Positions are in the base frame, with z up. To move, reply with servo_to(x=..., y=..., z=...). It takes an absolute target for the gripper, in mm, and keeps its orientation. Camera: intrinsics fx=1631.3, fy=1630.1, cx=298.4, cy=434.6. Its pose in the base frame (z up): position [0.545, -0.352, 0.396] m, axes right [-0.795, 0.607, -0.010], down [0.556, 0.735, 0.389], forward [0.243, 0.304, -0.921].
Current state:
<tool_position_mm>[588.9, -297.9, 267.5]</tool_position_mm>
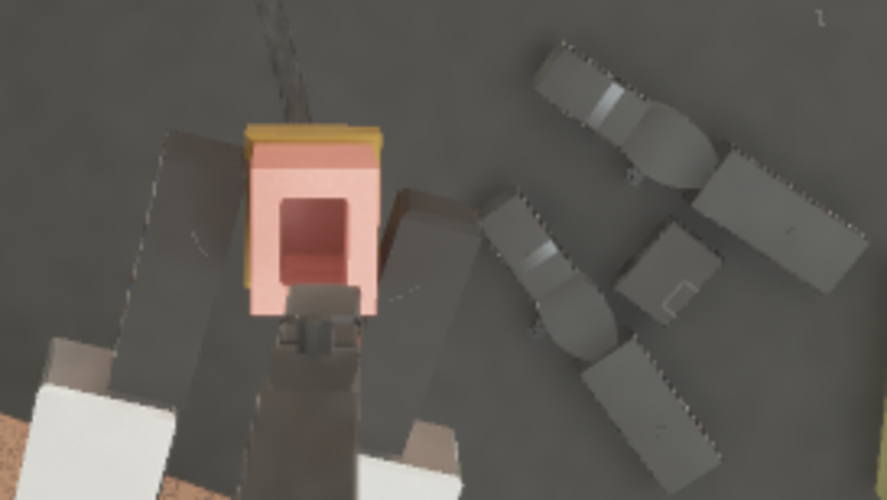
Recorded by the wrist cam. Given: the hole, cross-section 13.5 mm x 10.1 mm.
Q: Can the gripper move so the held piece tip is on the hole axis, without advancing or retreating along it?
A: servo_to(x=586.2, y=-303.1, z=267.1)
